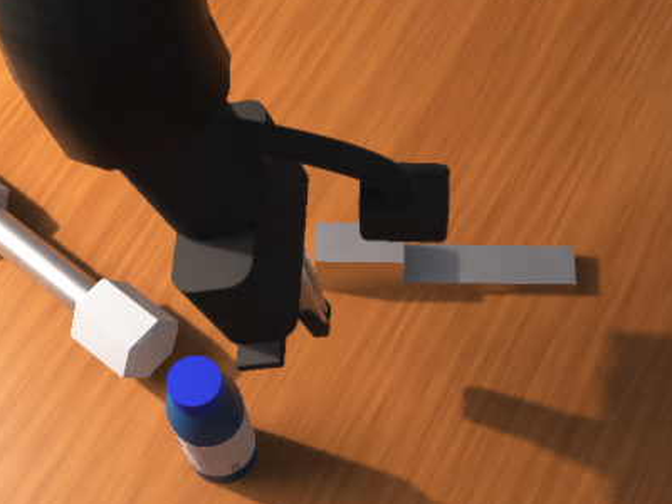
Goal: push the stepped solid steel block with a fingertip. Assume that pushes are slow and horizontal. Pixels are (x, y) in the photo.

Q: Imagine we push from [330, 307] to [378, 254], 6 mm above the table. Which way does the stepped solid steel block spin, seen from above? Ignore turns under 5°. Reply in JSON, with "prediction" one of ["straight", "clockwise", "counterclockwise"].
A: {"prediction": "clockwise"}
